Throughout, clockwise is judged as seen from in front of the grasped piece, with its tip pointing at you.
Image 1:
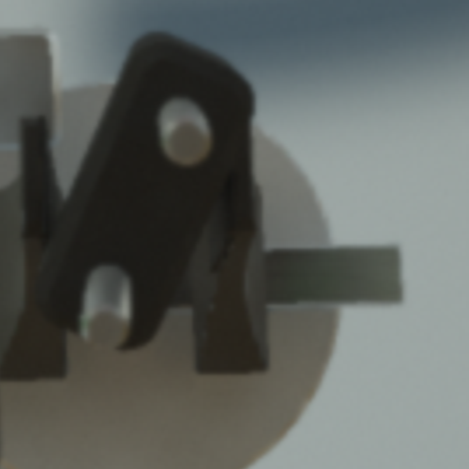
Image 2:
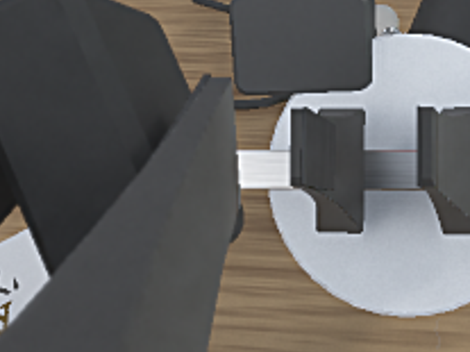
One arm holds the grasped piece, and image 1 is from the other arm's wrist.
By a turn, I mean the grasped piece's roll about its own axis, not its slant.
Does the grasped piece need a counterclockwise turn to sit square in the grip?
yes
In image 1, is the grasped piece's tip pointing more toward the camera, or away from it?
toward
